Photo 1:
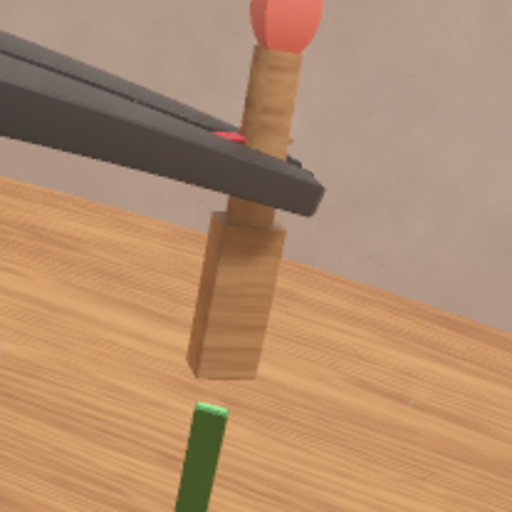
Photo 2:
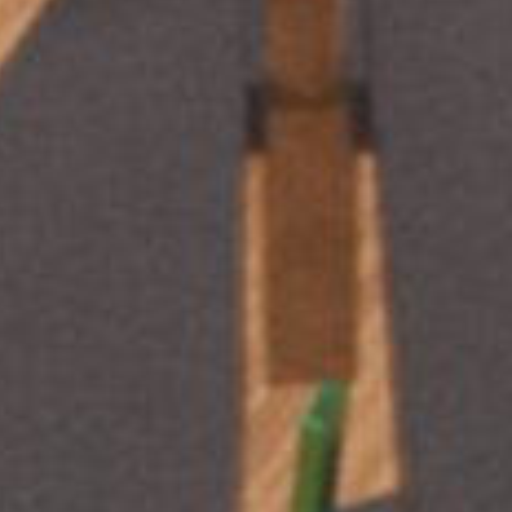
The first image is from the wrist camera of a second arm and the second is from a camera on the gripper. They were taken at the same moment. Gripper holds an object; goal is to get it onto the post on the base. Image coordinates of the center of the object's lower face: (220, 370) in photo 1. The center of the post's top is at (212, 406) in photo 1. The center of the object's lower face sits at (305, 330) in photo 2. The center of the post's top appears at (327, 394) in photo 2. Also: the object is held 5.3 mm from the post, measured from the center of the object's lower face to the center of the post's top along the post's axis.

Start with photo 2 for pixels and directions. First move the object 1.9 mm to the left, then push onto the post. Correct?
Not yet. That move goes the wrong way. Swing the object's back end 5° to the right, pivoting on its bottom. Roll it 28° clockwise, as seen from its back end. Move the object 1.9 mm to the right. Then push it straight on.

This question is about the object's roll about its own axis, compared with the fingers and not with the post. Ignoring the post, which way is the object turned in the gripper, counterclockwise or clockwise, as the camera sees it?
It's turned counterclockwise in the gripper.

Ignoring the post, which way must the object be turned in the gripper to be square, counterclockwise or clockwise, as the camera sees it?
It must be turned clockwise in the gripper.
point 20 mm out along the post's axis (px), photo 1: (234, 291)
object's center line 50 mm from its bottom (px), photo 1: (280, 40)
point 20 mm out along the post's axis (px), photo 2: (353, 184)
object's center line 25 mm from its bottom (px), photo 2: (303, 44)
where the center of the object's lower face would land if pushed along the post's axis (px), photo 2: (299, 384)
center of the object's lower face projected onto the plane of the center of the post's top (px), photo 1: (214, 399)

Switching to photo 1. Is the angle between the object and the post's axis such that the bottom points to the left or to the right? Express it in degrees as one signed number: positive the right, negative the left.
0

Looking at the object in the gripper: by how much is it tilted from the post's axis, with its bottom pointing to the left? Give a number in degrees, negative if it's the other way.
0
